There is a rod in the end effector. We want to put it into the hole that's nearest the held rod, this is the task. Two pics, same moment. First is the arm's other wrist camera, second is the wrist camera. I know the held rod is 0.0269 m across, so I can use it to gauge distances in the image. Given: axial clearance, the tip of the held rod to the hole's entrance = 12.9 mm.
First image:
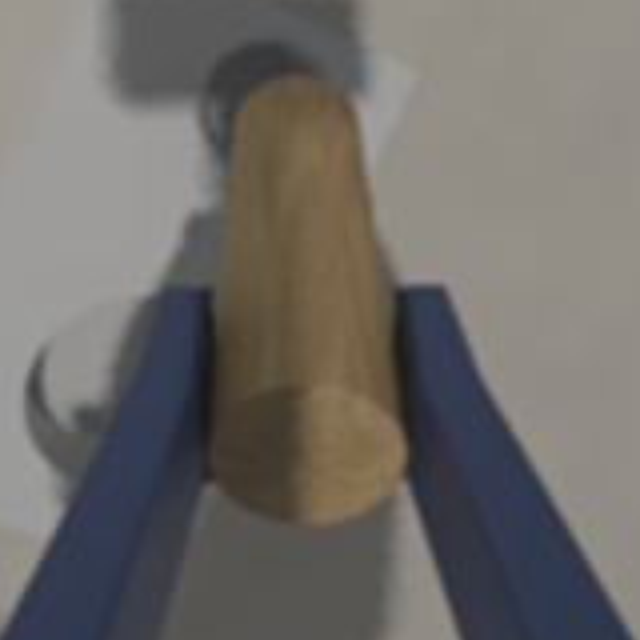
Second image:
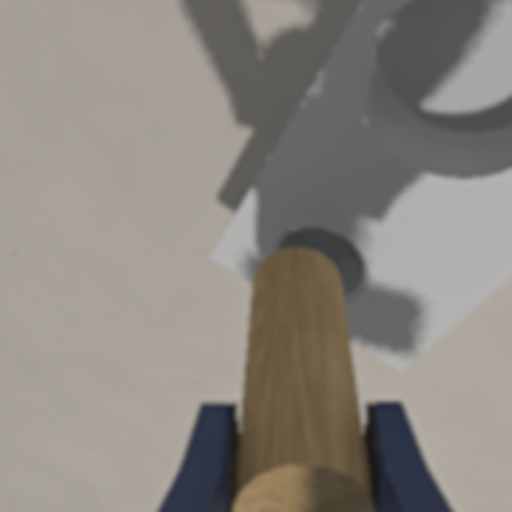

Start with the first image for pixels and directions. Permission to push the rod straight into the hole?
No. Swing the rod's rear end 17 degrees right and 15 degrees up in the image, pivoting on its tip. Move the rod 3.2 mm left and 2.5 mm up in the image. Then push it straight in.
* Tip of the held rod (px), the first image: [297, 132]
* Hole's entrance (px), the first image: [266, 108]
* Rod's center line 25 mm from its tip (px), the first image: [299, 197]
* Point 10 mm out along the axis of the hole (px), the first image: [279, 118]
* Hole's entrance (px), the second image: [318, 268]
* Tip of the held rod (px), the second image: [296, 287]
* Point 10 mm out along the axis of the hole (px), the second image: [309, 289]
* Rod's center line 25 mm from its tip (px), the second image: [298, 333]
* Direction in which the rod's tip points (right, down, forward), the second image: [0.01, -0.49, 0.87]
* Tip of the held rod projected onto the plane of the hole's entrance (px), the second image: [308, 260]
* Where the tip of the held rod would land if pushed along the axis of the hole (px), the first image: [279, 118]
